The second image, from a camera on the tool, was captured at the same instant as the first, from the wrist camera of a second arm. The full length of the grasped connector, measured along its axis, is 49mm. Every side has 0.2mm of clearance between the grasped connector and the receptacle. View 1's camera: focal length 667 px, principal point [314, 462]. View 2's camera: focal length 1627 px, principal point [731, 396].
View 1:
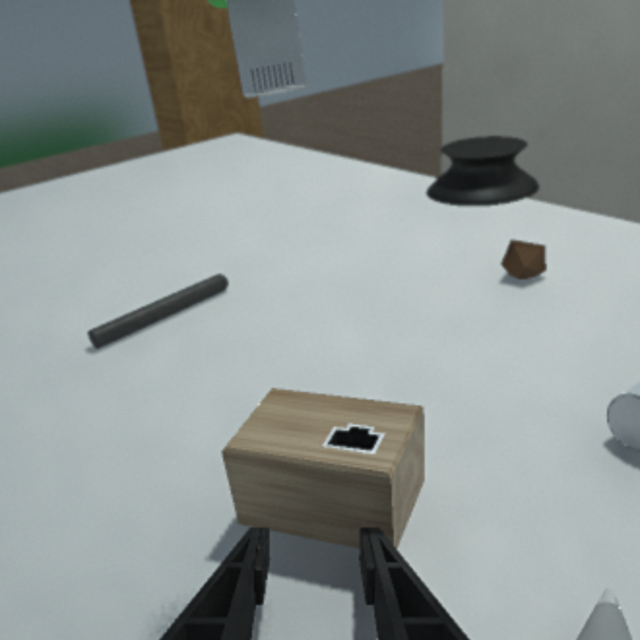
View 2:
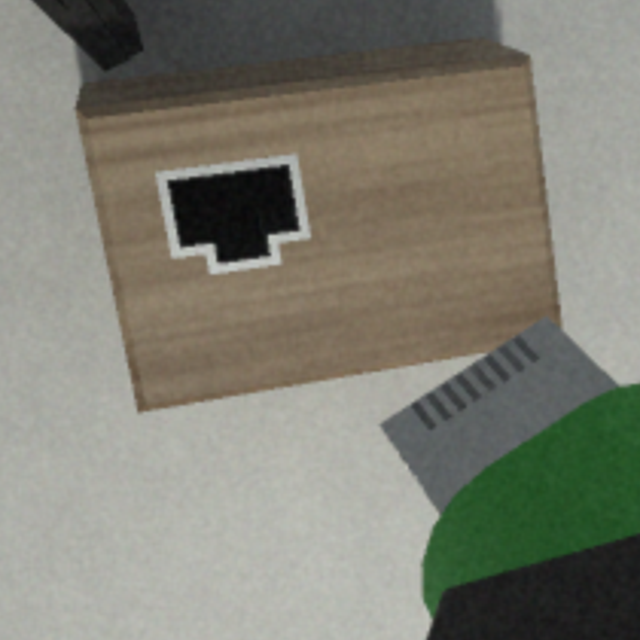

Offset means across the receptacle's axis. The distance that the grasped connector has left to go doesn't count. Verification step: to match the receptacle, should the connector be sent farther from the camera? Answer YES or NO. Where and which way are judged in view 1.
NO

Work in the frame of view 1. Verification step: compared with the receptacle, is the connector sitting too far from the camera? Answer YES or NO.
YES

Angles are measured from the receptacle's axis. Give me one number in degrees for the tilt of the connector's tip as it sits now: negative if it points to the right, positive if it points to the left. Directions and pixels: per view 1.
-3°

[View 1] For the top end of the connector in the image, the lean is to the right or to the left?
left

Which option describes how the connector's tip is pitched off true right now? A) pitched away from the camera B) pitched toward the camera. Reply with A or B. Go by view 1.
B

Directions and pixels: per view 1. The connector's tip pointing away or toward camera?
toward

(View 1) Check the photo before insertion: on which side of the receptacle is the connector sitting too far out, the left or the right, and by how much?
The left, 8.9 mm

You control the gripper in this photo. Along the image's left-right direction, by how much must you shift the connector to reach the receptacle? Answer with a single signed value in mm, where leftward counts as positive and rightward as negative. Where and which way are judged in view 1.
-8.9 mm

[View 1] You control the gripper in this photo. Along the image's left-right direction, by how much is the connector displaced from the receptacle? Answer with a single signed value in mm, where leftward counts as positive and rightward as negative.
+8.9 mm
